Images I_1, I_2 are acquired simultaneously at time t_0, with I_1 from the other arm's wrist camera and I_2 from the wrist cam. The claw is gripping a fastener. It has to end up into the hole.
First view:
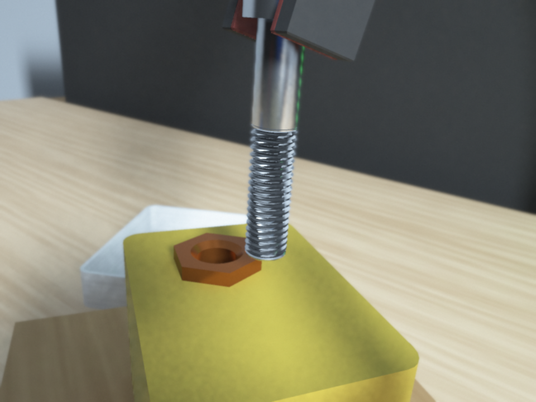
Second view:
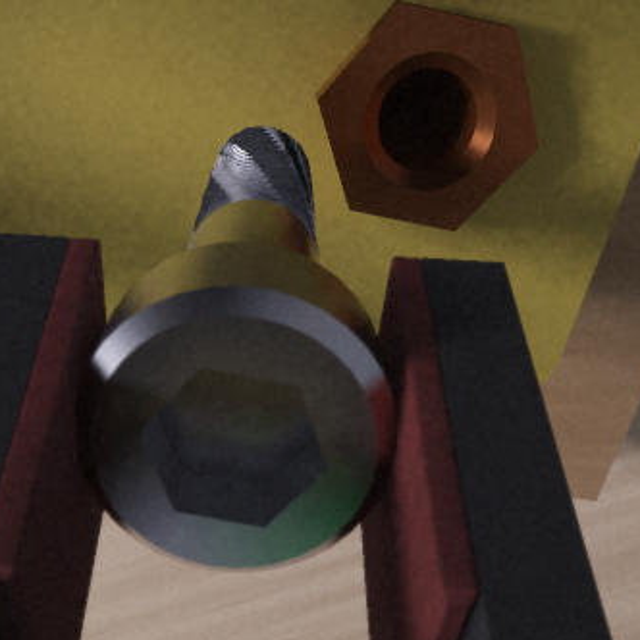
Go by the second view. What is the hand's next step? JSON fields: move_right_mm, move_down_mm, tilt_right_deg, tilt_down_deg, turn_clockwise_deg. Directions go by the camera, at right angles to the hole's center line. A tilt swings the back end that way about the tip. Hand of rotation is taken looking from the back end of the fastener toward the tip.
{"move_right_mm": 21.4, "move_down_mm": -4.5, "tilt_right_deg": 1, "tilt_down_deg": 0, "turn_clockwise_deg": 0}
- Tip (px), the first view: [265, 251]
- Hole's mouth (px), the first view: [217, 251]
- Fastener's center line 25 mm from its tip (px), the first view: [271, 167]
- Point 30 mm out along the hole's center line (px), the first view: [218, 160]
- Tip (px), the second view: [261, 174]
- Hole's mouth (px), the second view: [429, 123]
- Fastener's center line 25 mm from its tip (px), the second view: [256, 231]
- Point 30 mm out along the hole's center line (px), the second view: [476, 176]
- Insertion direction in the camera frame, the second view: [0.00, -0.49, 0.87]
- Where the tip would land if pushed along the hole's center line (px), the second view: [261, 160]
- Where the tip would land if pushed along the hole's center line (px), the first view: [263, 278]
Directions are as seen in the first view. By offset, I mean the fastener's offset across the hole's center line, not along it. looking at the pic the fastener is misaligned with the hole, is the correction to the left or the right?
to the left
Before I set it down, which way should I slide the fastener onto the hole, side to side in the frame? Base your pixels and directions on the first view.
Left
